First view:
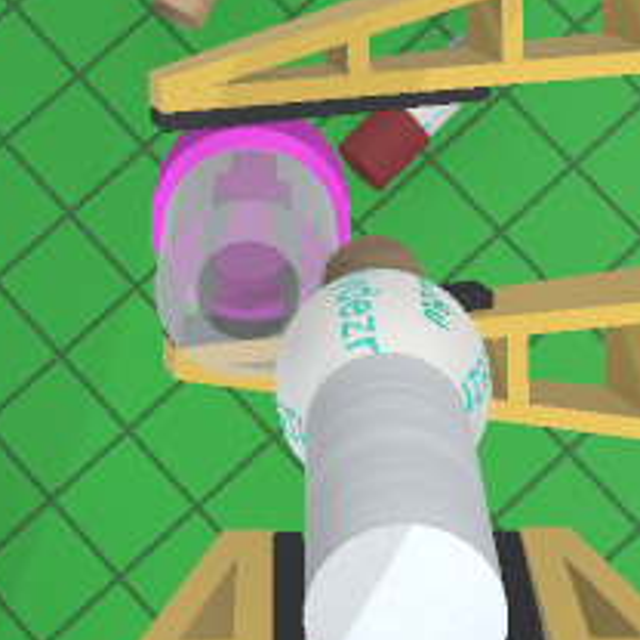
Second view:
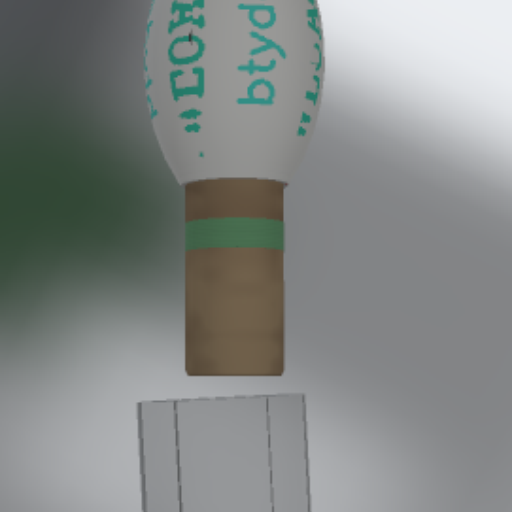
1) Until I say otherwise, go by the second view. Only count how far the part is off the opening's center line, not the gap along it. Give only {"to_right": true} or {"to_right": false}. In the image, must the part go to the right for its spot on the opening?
{"to_right": false}
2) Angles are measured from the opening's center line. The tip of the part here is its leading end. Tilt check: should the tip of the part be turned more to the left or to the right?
right
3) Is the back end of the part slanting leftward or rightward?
It slants rightward.
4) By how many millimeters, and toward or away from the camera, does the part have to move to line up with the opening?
12 mm away from the camera.
